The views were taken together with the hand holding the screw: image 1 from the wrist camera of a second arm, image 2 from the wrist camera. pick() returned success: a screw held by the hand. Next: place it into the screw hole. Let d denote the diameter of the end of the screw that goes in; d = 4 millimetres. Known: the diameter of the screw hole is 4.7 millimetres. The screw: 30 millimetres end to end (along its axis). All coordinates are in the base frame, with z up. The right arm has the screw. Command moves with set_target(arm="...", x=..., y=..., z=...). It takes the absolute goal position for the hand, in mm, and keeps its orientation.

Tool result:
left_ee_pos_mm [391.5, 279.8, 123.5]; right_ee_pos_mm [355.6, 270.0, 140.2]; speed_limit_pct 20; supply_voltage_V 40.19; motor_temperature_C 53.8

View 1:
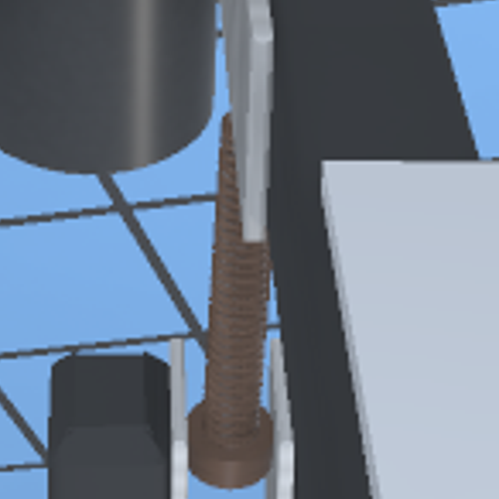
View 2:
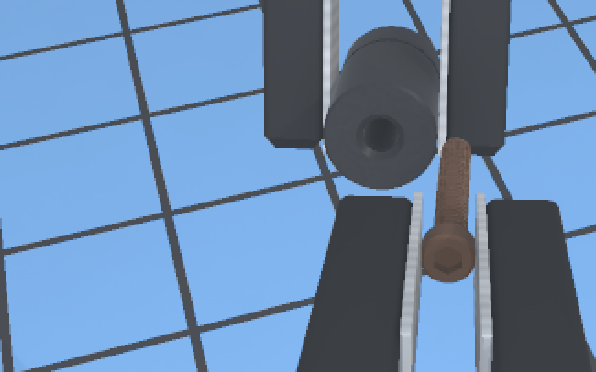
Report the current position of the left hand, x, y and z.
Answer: [391.5, 279.8, 123.5]

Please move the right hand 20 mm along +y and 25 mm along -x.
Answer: set_target(arm="right", x=330.6, y=290.0, z=140.2)
